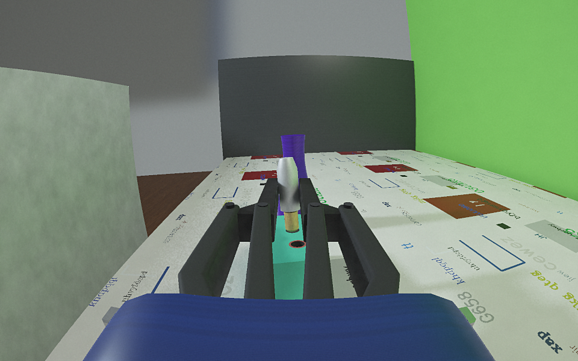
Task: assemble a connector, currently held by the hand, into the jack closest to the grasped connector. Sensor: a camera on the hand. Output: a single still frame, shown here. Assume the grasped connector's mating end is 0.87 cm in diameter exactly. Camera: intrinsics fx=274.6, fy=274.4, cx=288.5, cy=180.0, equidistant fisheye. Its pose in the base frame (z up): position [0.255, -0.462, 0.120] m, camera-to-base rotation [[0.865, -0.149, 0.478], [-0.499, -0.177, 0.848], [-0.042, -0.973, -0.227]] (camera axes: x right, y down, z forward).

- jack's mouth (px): [297, 244]
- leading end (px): [292, 229]
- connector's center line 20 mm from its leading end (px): [289, 199]
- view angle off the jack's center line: 64°
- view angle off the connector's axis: 70°
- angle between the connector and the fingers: 96°
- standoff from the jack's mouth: 9.0 mm
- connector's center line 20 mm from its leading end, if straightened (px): [291, 200]
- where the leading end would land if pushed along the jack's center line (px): [292, 242]
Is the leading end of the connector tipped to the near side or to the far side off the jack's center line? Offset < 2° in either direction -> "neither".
near side
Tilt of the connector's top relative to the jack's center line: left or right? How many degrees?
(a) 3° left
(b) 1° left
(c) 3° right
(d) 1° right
a
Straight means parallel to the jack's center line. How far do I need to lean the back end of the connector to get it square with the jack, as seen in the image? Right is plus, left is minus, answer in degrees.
3°
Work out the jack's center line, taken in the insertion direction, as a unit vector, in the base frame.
[0.00, 0.00, -1.00]
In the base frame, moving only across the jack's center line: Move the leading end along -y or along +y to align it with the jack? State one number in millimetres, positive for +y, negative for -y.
-3.8
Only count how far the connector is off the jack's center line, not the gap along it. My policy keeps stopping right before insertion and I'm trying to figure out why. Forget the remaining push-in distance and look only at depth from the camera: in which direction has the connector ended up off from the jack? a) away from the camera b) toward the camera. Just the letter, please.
a
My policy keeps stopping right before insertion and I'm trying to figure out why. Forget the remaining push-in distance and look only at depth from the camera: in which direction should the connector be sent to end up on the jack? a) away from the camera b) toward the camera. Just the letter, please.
b
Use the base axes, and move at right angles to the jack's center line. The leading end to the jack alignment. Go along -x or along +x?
+x
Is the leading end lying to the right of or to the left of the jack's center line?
left
